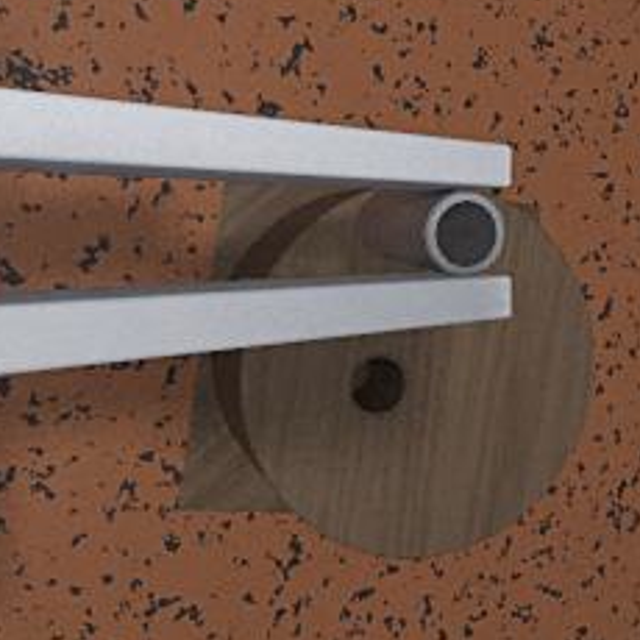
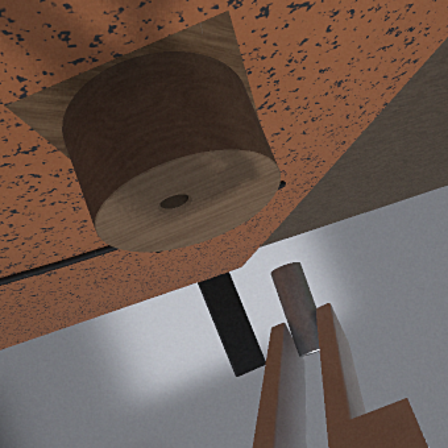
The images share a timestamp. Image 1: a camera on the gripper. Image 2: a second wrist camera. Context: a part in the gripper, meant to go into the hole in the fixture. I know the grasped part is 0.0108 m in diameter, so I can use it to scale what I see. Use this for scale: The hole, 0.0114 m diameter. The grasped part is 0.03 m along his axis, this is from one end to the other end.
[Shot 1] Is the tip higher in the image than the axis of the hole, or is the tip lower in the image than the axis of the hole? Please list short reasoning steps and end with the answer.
Tip at (391, 223), hole at (380, 386)
Gap along the axis ≈ 44.8 mm
Pushed straight in, it lands at (319, 225)
Its miss has a component of 139.5 px toward the top of the picture
Scale that way ≈ 5.07 px/mm
Offset = 139.5 / 5.07 = 27.5 mm
So: Higher
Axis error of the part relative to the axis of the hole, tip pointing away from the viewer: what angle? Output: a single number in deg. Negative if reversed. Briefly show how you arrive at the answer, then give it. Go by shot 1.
Tip at (391, 223)
20 mm back along its center line: (437, 230)
If it were straight, that would be at (437, 222)
The difference has a component of 2.2 px away from the viewer
At about 7.07 px/mm, that's 2.2 / 7.07 = 0.3 mm
Its tail end leans asin(0.3 / 20) = 1° that way, so its tip points toward the viewer
So: -1
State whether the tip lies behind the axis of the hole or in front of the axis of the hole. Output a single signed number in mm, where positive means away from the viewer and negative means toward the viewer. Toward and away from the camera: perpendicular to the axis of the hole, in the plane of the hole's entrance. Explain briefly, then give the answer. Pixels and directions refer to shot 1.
Shot 1: tip at (391, 223), hole at (380, 386)
Shot 2: tip at (285, 268), hole at (175, 203)
Let g be the gap along the axis, d the offset away from shot 1's camera, and s the offset downward in shot 1
s ≈ -27.5 mm
In shot 1 it looks -9.6 mm out along the axis: 0.34 g + 0.92 d + 0.2 s = -9.6
In shot 2 it looks 30.6 mm out along the axis: 0.9 g + 0.44 d + 0.02 s = 30.6
Solving: g = 44.9 mm, d = -21.1 mm
So: -21.1
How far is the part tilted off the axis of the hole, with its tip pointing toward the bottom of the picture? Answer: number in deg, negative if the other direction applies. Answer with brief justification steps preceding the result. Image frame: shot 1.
Tip at (391, 223)
20 mm back along its center line: (437, 230)
If it were straight, that would be at (437, 222)
The difference has a component of 6.9 px toward the bottom of the picture
At about 7.48 px/mm, that's 6.9 / 7.48 = 0.9 mm
Its tail end leans asin(0.9 / 20) = 3° that way, so its tip points toward the top of the picture
So: -3
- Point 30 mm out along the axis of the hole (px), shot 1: (432, 412)
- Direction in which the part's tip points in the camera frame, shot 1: [-0.38, -0.04, 0.92]
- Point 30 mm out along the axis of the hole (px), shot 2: (201, 273)
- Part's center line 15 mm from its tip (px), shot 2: (300, 310)
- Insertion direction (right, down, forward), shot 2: [-0.37, -0.92, 0.14]
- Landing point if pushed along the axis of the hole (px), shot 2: (238, 153)
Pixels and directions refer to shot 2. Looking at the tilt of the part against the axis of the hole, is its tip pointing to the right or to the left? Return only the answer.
Right
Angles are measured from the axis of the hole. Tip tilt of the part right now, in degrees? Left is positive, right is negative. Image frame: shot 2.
-3°
